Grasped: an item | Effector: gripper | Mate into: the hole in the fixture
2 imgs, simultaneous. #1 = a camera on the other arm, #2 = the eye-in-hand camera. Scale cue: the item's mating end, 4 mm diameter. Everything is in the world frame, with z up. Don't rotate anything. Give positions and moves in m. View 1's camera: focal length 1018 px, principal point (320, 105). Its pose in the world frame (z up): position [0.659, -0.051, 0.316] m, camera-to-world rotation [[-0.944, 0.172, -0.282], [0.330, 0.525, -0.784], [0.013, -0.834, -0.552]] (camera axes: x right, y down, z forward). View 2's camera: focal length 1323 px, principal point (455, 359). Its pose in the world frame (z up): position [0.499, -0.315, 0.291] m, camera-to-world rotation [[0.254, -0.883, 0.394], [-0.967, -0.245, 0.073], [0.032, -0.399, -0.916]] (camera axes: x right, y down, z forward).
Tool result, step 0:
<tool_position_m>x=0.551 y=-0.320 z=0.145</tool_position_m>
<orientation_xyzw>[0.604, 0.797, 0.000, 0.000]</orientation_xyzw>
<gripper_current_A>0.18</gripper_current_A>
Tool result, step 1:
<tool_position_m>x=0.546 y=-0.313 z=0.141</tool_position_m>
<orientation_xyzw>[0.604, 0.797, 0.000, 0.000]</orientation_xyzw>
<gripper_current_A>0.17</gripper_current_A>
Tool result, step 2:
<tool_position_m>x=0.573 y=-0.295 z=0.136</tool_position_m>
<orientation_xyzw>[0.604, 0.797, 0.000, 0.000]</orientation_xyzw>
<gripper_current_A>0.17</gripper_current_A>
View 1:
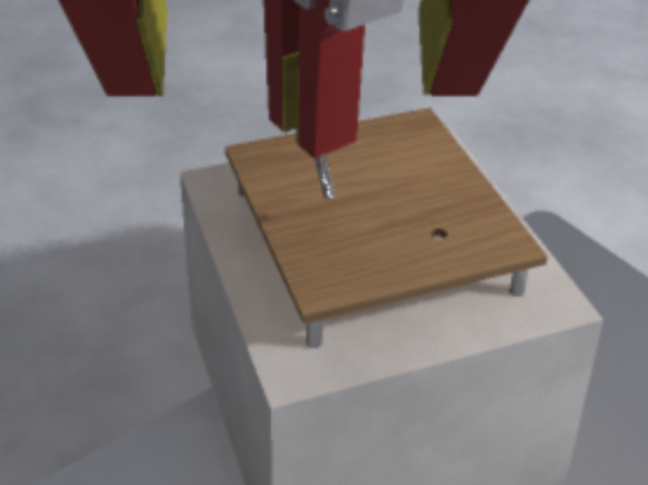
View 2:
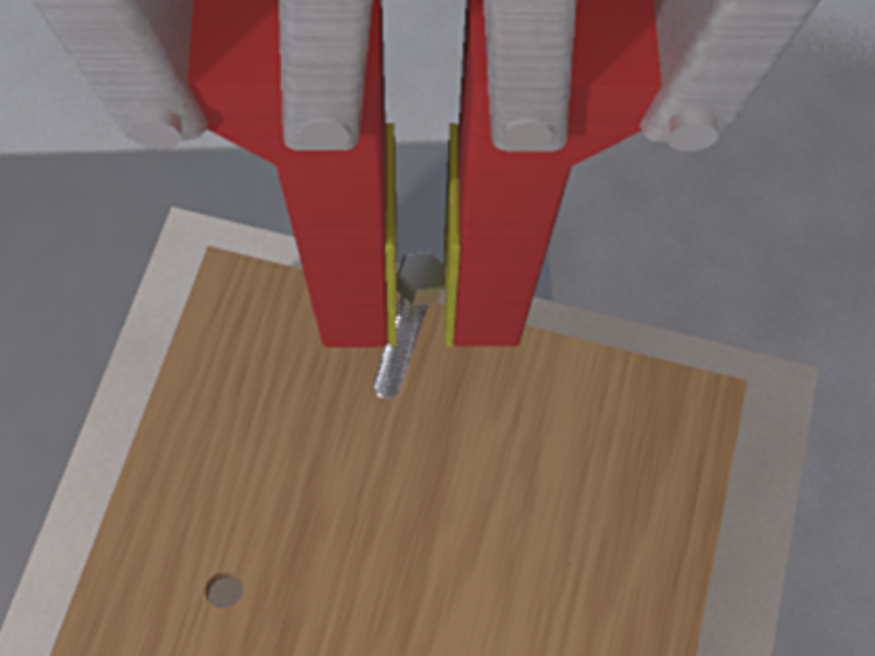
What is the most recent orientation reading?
[0.604, 0.797, 0.000, 0.000]

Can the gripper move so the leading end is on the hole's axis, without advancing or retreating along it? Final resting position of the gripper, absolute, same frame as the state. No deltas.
x=0.541 y=-0.279 z=0.136
